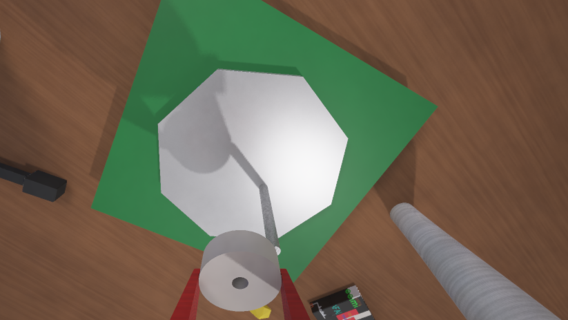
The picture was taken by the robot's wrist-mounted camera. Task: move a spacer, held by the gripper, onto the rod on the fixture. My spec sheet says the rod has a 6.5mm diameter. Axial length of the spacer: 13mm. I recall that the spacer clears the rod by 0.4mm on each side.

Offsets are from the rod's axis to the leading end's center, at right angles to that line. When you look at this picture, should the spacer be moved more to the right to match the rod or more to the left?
right
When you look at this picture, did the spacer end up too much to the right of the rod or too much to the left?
left
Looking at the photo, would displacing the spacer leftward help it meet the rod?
No
